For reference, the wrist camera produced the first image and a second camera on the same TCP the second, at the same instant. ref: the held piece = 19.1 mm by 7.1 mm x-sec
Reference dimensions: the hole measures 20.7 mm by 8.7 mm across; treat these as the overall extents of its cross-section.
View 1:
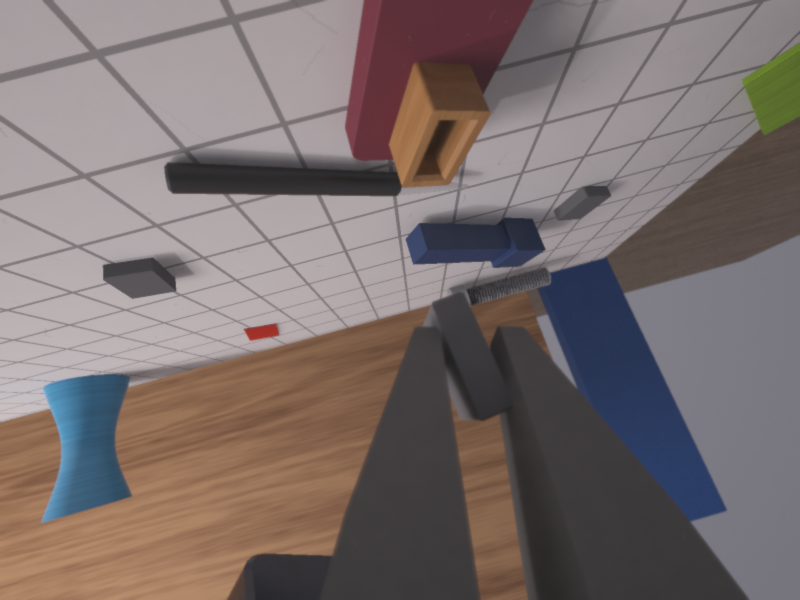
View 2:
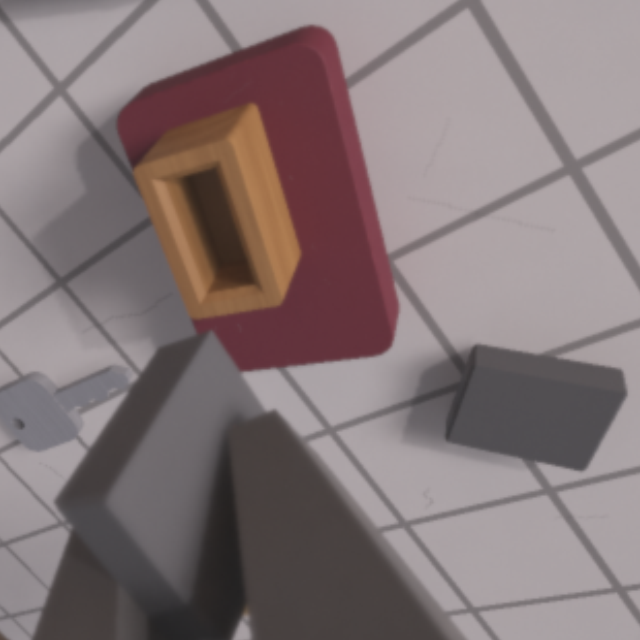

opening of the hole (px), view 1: (442, 153)
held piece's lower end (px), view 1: (439, 309)
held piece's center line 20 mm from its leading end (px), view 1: (476, 395)
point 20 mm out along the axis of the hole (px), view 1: (464, 215)
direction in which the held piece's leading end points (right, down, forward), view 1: [-0.36, -0.89, 0.27]
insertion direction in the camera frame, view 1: [-0.26, -0.92, 0.29]
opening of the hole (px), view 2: (208, 237)
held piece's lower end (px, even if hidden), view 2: (233, 404)
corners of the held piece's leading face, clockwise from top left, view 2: (167, 347), (212, 332), (297, 460), (252, 467)
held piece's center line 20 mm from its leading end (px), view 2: (158, 543)
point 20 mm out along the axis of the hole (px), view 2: (170, 302)
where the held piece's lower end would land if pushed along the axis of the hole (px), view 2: (307, 222)
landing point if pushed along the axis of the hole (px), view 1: (390, 152)
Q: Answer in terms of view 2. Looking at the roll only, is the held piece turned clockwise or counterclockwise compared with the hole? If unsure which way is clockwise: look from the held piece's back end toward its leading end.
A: counterclockwise
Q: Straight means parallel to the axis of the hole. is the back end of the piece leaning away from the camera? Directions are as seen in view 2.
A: yes
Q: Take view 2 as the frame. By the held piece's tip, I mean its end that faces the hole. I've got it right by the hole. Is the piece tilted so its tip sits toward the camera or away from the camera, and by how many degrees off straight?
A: Tip toward the camera, 5°
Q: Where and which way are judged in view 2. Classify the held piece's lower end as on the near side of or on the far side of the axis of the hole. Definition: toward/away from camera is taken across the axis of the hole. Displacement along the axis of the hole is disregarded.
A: near side
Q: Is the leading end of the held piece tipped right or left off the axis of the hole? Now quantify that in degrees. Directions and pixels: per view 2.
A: right, 4°
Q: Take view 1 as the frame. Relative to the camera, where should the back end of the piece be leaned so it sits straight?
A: Toward the camera
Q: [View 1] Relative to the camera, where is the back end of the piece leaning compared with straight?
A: Away from the camera
